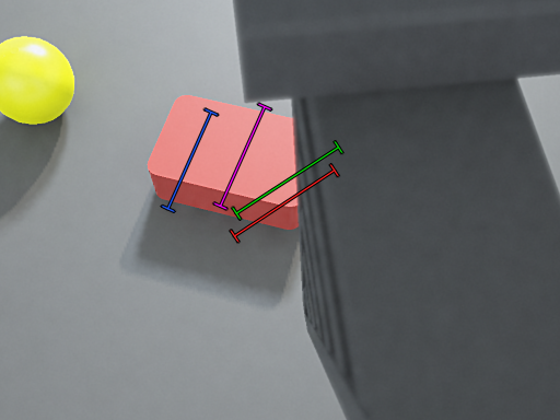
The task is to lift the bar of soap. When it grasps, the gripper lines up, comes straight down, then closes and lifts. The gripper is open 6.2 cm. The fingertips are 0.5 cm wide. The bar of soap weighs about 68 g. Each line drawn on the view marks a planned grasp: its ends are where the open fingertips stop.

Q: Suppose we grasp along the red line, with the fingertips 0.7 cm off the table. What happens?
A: It slips out as the fingers close.
